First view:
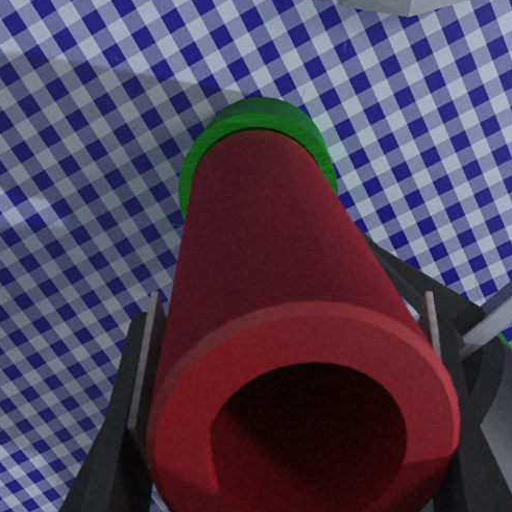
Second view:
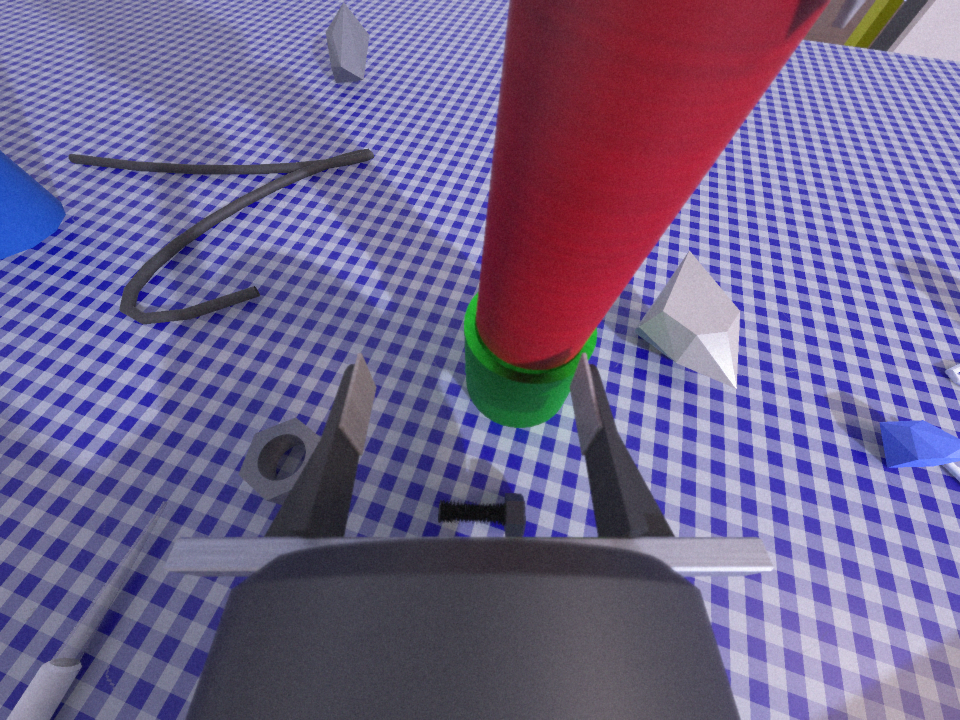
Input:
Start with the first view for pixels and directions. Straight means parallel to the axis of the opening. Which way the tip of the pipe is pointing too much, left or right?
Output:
It points too much to the left.
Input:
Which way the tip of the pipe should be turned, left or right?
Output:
It should be turned to the right.
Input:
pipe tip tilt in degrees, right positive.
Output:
-5
